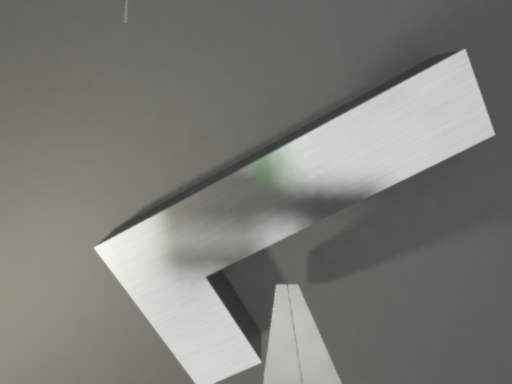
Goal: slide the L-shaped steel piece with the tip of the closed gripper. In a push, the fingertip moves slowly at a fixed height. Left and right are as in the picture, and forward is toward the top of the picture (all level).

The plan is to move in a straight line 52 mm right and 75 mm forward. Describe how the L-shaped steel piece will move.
It slides, and turns counterclockwise by about 10° (seen from above).

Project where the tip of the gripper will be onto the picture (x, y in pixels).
(448, 106)
